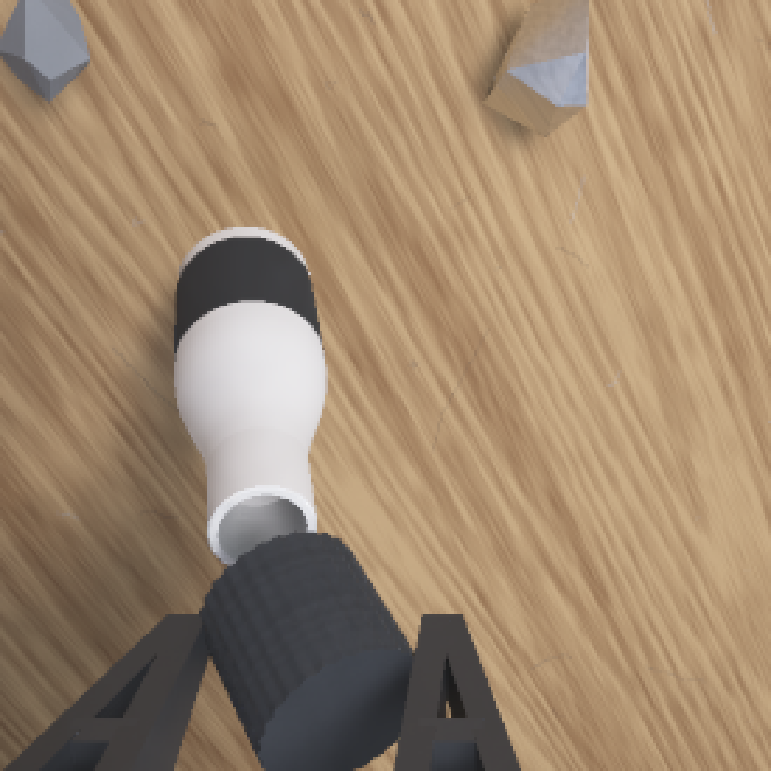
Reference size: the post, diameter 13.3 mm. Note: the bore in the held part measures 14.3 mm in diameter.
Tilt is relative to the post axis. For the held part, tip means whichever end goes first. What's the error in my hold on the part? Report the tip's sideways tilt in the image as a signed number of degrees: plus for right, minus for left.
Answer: -17°
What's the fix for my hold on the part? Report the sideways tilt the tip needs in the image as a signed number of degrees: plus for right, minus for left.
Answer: 17°
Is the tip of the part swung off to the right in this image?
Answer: No.
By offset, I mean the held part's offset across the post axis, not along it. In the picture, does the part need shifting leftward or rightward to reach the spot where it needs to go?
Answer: It needs shifting leftward.
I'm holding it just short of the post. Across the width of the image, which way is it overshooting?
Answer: To the right.
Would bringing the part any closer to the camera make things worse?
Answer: No
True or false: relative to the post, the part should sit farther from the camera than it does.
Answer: False
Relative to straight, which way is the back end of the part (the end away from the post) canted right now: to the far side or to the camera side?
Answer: Far side
